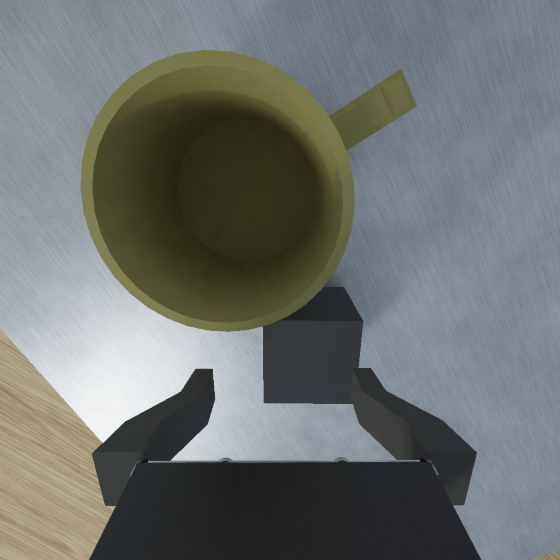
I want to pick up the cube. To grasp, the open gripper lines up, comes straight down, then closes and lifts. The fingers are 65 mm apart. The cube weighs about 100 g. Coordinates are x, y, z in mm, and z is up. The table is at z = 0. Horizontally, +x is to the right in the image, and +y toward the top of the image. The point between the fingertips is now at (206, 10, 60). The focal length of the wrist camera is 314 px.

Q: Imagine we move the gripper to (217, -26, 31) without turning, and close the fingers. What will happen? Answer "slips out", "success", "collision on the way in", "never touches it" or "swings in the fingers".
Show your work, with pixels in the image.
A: Open fingertips: (246, 405) and (356, 405)
Their height above the table: 31 mm
Way in: clear.
Between the pads: nothing. They close 6 mm to the side of it.
Answer: never touches it
